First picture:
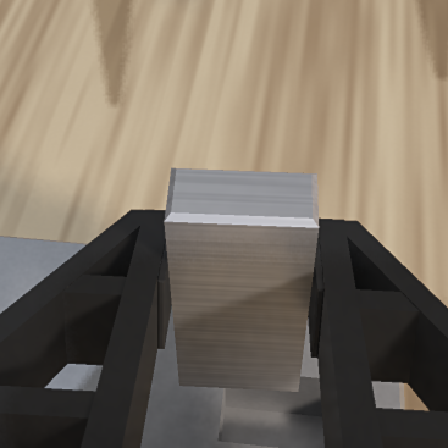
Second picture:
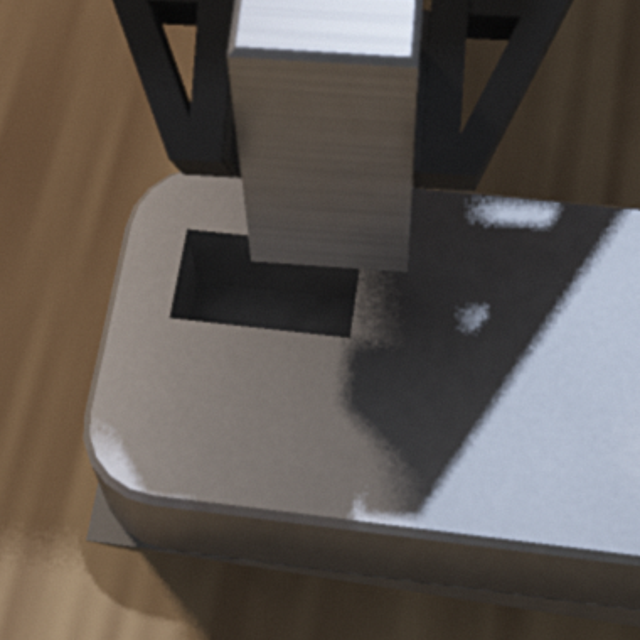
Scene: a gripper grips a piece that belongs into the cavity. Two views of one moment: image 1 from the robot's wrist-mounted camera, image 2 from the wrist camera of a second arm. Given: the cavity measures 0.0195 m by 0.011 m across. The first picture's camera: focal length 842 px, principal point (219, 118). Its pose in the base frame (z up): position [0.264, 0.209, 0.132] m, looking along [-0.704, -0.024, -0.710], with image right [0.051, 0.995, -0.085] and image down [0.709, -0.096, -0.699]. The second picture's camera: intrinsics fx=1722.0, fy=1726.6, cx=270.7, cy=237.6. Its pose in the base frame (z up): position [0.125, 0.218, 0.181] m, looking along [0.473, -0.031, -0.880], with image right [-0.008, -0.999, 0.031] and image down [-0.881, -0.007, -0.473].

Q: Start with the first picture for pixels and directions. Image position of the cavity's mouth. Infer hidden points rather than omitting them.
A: (289, 410)
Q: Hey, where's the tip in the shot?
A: (239, 366)
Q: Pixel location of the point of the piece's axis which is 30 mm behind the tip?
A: (242, 232)
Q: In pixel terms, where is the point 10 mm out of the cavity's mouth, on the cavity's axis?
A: (294, 378)
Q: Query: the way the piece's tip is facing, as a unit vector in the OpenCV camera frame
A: [0.01, 0.70, 0.72]
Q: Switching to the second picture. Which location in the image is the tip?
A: (332, 238)
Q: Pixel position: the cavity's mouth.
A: (266, 282)
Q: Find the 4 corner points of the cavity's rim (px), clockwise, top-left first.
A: (186, 228), (363, 247), (350, 338), (169, 318)
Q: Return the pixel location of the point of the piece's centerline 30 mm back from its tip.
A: (327, 69)
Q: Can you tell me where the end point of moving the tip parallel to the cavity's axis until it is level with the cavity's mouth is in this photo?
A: (335, 290)
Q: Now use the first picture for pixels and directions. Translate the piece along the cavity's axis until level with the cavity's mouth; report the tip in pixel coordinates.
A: (238, 404)
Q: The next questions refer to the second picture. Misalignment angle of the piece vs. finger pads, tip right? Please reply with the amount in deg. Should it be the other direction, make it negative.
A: -1
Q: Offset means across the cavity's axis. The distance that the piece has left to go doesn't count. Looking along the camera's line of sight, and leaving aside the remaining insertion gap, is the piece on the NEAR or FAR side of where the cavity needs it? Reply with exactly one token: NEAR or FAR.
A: NEAR
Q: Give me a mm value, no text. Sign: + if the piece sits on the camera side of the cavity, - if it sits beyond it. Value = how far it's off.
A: 1.8
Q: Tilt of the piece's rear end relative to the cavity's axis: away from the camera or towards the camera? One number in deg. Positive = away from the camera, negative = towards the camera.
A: 0
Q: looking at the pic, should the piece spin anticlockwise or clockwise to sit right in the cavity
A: clockwise
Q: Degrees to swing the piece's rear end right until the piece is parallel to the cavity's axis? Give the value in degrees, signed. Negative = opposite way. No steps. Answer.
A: -1
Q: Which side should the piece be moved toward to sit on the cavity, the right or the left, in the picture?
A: left
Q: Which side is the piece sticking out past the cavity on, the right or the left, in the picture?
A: right
